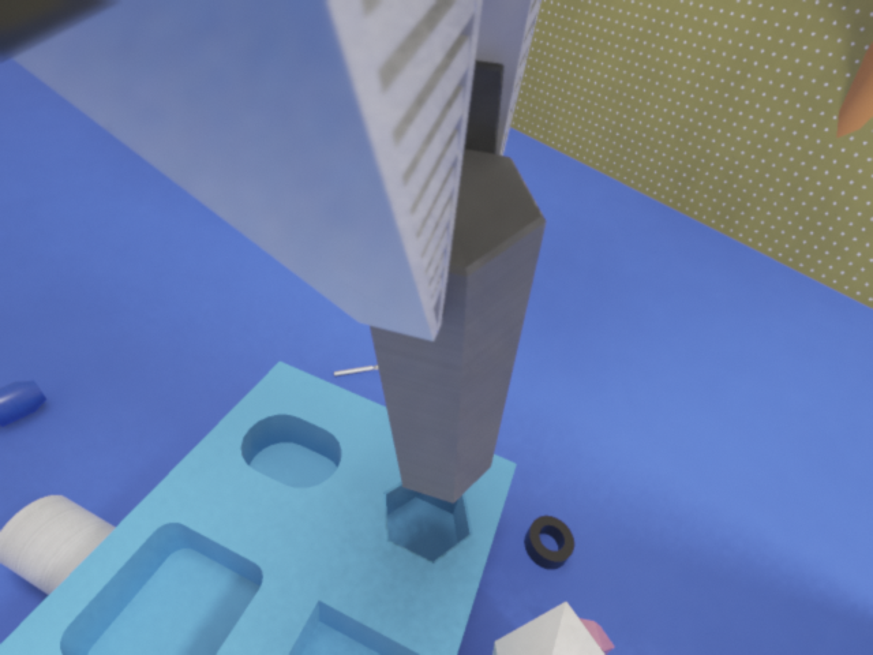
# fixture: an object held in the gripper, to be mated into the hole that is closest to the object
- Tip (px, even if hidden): (441, 453)
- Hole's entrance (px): (427, 512)
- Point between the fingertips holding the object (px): (436, 243)
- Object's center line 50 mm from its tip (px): (441, 381)
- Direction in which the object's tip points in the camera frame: [0.01, 0.60, 0.80]
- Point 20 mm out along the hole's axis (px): (434, 488)
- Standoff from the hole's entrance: 43.5 mm
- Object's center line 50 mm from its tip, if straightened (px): (469, 355)
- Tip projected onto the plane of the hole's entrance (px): (425, 511)
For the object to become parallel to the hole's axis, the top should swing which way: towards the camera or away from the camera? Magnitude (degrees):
Away, 13.2°
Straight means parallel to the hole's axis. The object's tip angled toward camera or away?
away
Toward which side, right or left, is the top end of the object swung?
left
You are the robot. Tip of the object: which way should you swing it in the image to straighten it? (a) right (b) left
b
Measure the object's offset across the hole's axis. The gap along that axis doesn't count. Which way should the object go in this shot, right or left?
It should go right.
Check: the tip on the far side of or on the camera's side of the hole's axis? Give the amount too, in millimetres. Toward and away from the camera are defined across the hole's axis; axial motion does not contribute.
Far side, 0.3 mm
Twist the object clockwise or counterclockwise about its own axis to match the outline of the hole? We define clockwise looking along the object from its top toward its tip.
Clockwise
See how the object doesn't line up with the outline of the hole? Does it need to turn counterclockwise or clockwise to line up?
clockwise
